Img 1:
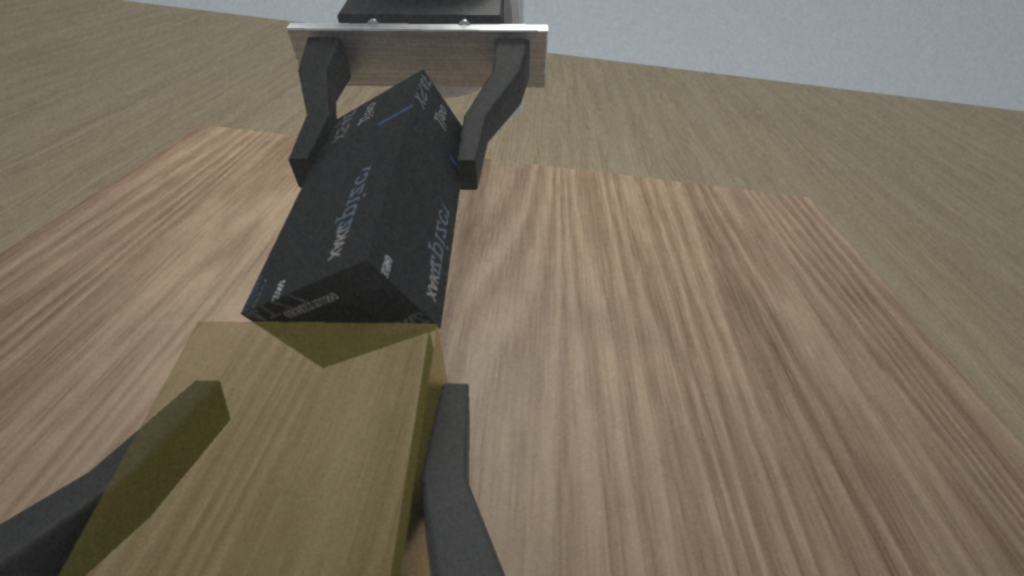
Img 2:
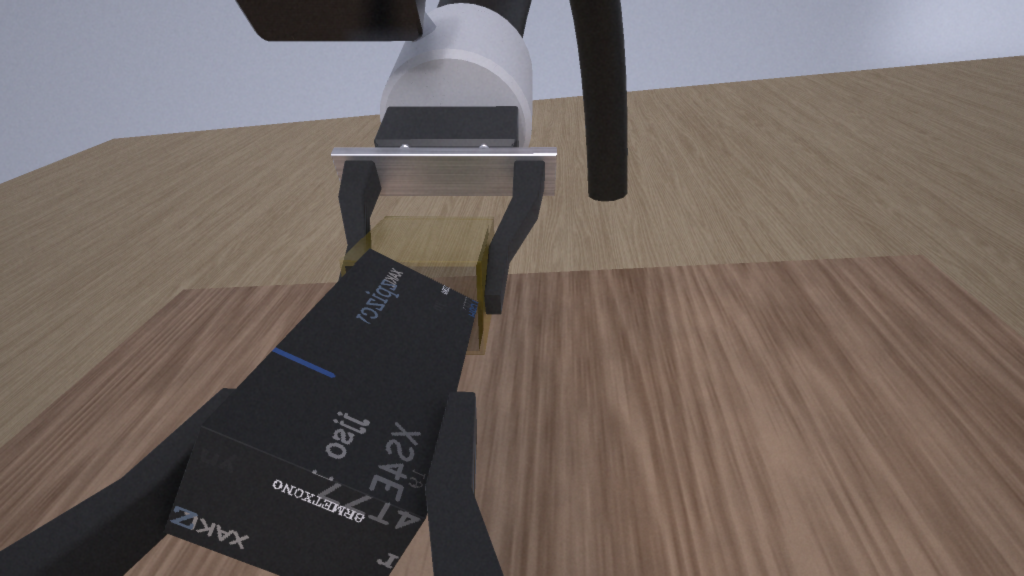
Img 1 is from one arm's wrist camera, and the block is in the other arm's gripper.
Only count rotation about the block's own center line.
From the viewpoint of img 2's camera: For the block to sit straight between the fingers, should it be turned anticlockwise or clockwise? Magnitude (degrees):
anticlockwise, 29°
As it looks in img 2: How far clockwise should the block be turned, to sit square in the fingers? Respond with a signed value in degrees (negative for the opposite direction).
-29
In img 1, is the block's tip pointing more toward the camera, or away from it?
toward
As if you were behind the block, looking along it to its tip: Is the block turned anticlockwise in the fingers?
no
